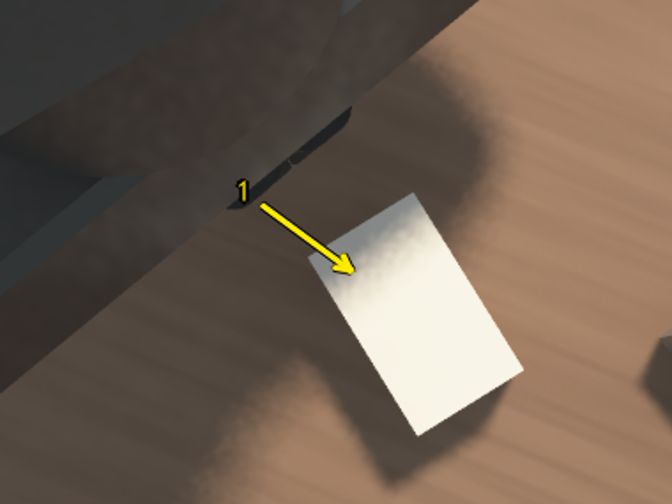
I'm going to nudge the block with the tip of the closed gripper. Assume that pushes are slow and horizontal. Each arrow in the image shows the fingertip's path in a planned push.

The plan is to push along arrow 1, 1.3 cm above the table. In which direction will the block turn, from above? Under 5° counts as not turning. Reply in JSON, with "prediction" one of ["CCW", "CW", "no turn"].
{"prediction": "no turn"}
